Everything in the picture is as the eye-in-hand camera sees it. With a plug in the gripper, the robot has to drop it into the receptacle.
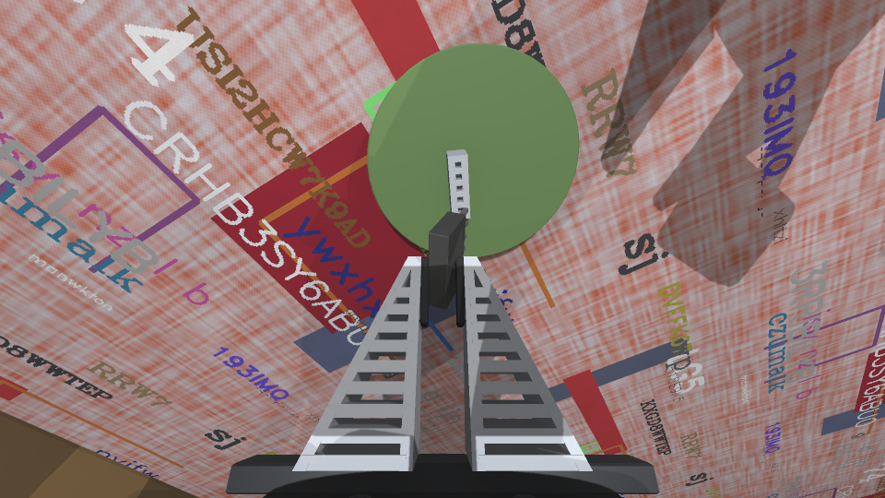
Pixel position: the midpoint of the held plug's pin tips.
[464, 235]
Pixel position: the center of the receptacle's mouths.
[459, 189]
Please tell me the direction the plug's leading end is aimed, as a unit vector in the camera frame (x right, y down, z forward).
[0.36, -0.47, 0.81]
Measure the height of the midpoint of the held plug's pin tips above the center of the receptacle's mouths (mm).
27.6 mm
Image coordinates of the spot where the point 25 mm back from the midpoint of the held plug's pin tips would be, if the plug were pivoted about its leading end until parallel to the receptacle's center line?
[474, 274]
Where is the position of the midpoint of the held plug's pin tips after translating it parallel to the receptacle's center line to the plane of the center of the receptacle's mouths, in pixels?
[456, 206]
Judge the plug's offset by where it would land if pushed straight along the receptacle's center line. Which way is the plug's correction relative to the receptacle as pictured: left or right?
Right
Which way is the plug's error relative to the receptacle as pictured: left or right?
Left
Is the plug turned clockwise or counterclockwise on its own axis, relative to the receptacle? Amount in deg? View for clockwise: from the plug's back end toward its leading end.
Clockwise, 6°
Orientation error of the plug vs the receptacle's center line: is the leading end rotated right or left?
Right
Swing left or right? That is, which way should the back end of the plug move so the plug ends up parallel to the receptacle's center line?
Right
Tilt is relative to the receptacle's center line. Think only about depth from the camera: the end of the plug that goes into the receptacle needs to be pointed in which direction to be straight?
Toward the camera
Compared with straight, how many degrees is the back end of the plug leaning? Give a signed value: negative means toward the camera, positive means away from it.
-8°
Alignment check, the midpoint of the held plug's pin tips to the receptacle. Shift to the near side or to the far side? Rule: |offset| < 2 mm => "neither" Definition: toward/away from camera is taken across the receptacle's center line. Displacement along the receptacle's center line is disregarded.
Near side
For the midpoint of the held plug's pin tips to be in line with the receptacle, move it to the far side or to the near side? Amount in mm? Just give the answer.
Near side, 7.3 mm
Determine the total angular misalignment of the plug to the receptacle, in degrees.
25°
